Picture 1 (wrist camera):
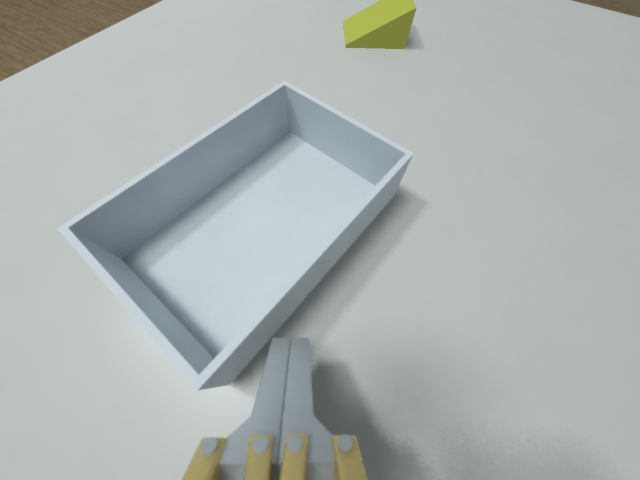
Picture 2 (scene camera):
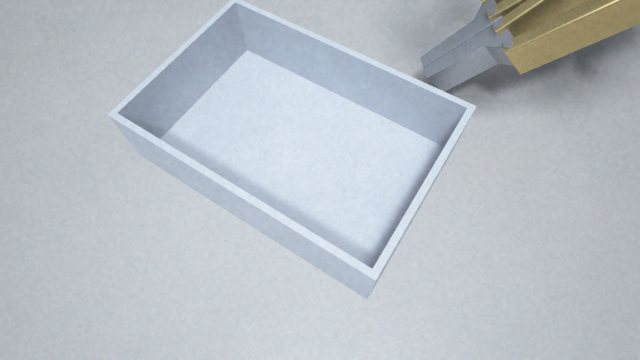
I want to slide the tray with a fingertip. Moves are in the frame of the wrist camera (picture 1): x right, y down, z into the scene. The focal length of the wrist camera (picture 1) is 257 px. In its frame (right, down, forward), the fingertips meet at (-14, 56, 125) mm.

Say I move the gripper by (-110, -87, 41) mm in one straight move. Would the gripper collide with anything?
Yes

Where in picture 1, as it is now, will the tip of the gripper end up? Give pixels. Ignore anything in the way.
(129, 193)

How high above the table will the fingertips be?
34 mm
